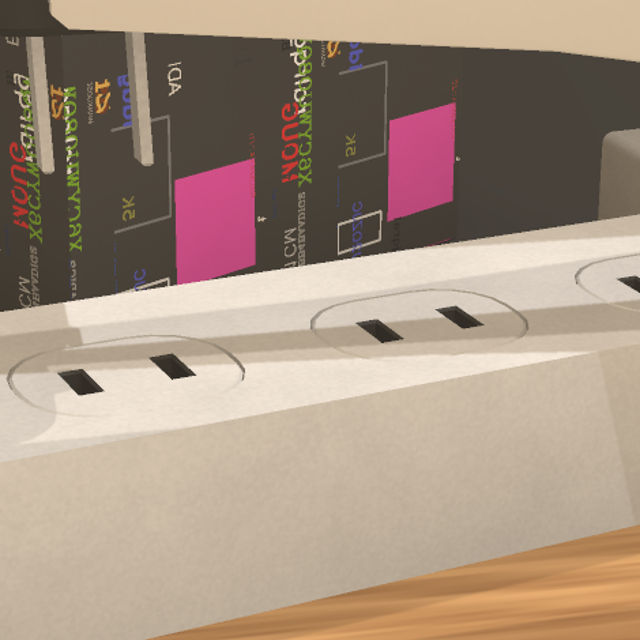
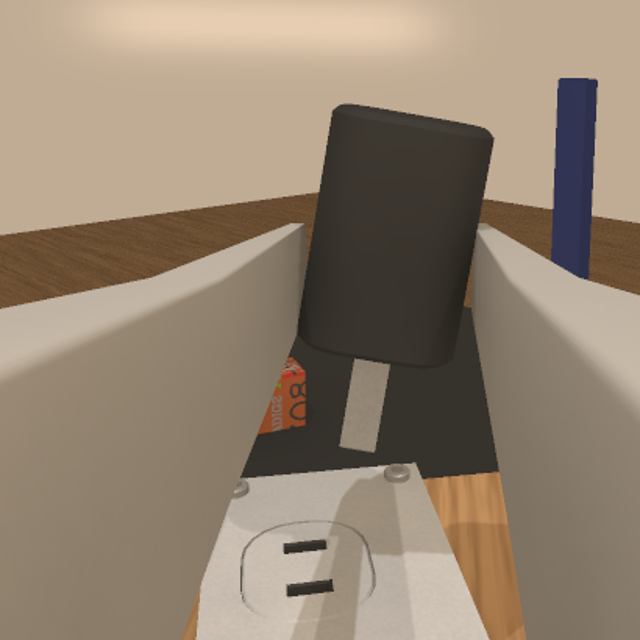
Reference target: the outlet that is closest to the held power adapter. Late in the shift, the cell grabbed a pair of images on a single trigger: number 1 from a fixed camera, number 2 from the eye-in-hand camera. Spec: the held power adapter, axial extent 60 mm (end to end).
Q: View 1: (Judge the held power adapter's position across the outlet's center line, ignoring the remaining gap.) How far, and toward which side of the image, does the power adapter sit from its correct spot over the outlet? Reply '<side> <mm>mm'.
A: left 3.2mm

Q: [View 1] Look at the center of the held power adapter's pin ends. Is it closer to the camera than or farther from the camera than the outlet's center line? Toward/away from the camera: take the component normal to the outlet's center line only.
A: farther

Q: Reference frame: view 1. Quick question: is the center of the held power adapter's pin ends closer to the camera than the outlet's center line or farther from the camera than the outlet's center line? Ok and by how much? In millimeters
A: 9.2 mm farther

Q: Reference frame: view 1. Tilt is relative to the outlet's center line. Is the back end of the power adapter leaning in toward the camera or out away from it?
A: away

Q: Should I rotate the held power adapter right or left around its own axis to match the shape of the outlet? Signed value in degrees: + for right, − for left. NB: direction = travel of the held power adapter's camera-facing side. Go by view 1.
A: 12

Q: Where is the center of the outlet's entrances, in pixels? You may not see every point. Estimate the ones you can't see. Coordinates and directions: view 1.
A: x=127, y=374

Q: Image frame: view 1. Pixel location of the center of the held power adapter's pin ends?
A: x=95, y=166

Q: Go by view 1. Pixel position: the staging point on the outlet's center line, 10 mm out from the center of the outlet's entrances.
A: x=124, y=303

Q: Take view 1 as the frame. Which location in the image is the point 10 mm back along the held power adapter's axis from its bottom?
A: x=89, y=89

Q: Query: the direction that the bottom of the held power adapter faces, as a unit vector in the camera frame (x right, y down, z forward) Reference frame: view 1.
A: [0.03, 0.96, 0.27]

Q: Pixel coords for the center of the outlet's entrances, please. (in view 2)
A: x=307, y=566

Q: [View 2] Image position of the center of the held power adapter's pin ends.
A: x=359, y=433

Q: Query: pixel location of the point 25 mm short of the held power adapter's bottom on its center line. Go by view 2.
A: x=382, y=303

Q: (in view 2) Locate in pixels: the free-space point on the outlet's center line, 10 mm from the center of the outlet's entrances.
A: x=307, y=516

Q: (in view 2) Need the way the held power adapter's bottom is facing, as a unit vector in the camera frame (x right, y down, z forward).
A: [-0.17, 0.98, 0.11]

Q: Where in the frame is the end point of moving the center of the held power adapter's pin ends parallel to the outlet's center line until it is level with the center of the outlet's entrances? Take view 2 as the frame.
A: x=358, y=561

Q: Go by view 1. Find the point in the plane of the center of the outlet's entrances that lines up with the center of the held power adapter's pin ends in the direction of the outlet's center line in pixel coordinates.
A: x=101, y=348

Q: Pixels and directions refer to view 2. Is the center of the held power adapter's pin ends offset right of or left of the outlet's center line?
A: right

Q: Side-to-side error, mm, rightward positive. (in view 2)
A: 9.7 mm
